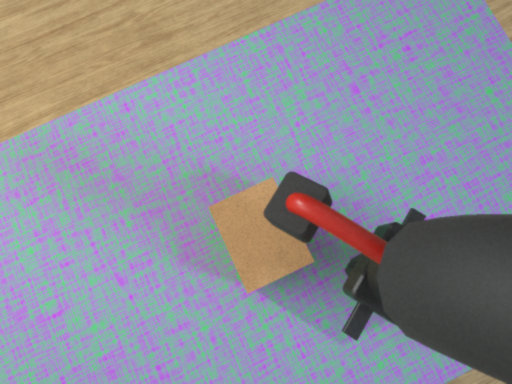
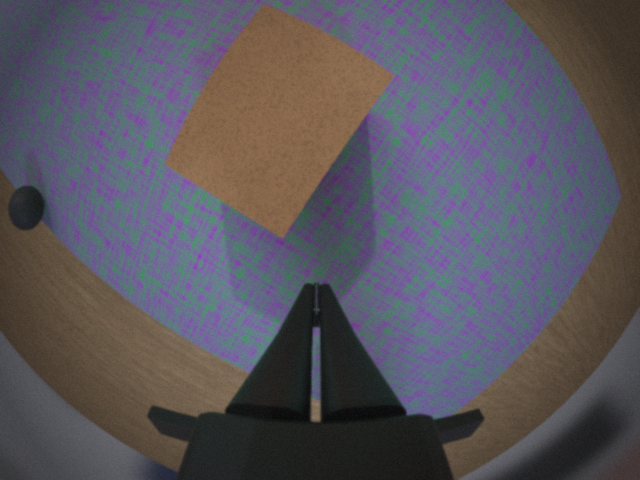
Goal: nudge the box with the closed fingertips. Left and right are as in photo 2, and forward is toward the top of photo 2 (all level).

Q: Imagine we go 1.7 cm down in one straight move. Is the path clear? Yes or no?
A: Yes
